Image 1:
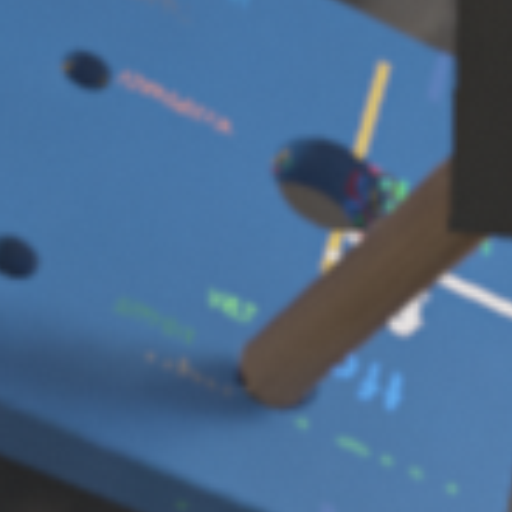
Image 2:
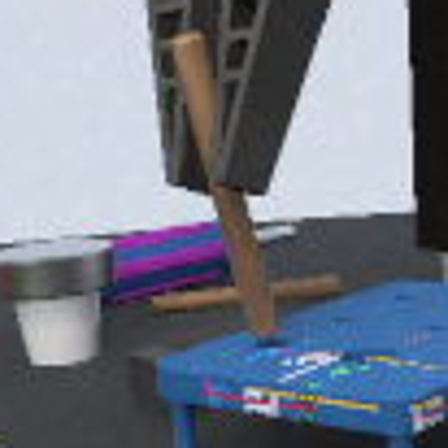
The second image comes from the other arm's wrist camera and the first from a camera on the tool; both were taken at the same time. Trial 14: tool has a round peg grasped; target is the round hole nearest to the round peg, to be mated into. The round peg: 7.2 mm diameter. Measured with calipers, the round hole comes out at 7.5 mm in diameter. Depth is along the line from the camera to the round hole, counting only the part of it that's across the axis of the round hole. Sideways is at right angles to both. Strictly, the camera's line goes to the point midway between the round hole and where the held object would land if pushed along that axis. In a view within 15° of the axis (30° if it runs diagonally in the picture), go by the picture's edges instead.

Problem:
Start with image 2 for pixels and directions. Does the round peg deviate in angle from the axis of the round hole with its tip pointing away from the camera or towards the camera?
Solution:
away
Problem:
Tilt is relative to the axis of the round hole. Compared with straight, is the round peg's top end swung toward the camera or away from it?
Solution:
The top end is swung toward the camera.
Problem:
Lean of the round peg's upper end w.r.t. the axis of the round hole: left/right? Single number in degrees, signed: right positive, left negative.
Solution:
-10
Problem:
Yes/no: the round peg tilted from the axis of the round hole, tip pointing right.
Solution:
yes
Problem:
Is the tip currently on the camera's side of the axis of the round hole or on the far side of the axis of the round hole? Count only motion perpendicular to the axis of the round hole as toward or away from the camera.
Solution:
far side
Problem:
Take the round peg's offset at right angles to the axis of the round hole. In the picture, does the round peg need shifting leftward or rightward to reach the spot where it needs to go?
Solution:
It needs shifting rightward.
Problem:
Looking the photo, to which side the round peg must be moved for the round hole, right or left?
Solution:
Right
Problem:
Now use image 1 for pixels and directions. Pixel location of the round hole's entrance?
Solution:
(275, 373)
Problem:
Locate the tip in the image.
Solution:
(268, 375)
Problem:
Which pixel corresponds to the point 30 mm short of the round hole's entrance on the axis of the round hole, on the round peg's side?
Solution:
(403, 147)
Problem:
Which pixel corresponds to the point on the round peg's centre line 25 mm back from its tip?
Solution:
(433, 229)
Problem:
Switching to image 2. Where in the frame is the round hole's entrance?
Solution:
(272, 344)
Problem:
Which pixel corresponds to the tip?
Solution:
(265, 332)
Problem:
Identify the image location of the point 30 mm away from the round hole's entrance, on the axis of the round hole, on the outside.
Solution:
(262, 213)
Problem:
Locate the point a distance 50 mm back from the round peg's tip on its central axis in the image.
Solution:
(209, 125)
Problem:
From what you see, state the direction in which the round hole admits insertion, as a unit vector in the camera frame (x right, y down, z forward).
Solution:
[0.06, 0.95, 0.32]
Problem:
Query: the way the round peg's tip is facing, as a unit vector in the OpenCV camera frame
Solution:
[0.22, 0.85, 0.48]
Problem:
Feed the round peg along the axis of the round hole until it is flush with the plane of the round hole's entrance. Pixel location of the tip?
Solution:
(266, 341)
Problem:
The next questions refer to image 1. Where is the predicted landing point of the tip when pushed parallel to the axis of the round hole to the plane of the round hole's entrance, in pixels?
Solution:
(259, 390)
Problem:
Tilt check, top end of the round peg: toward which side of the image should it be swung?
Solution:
Left
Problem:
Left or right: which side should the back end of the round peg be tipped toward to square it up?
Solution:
Left
